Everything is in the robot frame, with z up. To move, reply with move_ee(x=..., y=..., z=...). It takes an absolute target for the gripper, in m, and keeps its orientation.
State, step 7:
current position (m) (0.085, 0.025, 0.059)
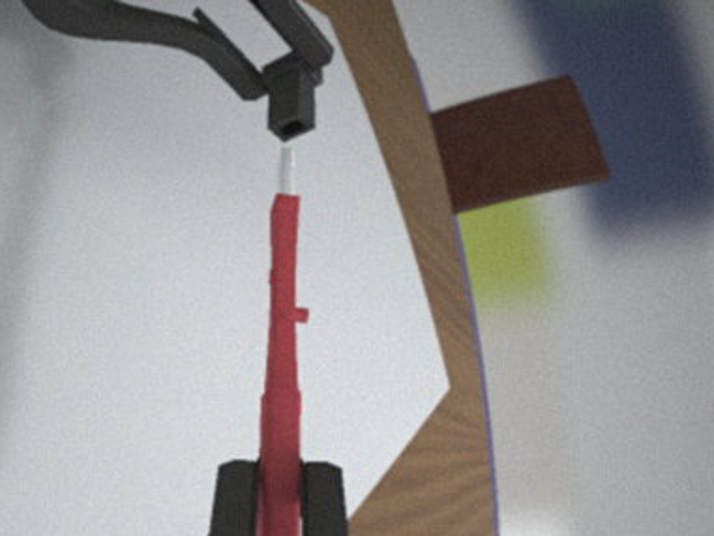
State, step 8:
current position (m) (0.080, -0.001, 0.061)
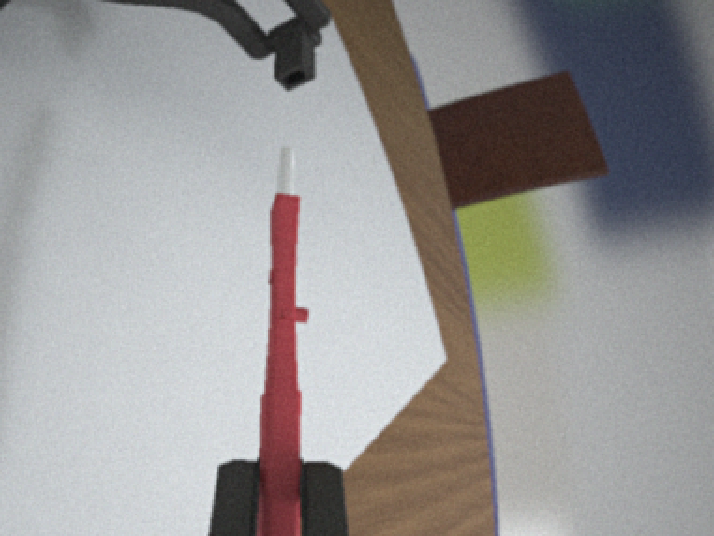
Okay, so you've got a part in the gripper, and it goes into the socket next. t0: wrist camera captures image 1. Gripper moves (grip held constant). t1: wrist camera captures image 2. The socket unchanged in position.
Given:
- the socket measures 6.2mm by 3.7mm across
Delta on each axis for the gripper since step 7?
(-0.005, -0.026, 0.002)
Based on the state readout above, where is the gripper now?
(0.080, -0.001, 0.061)
